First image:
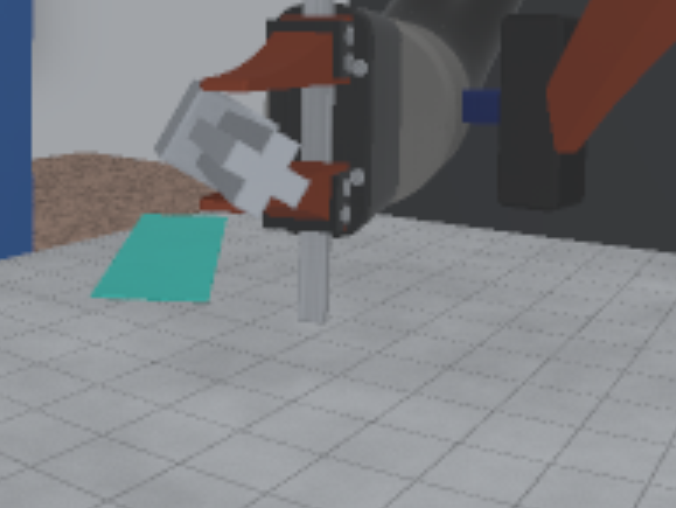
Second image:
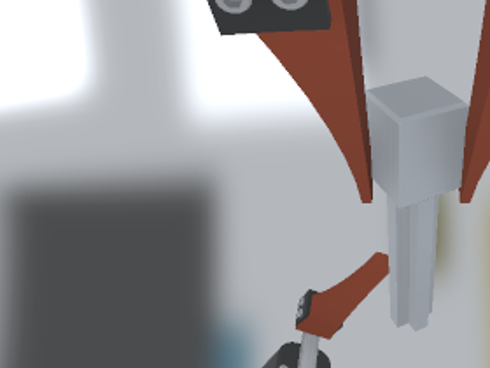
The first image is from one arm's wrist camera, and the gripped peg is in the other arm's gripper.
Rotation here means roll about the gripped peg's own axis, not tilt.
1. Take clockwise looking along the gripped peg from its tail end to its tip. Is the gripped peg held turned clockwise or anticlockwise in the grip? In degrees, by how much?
anticlockwise, 29°
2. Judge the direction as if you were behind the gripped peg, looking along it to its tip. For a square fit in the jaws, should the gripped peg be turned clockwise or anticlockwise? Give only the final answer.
clockwise
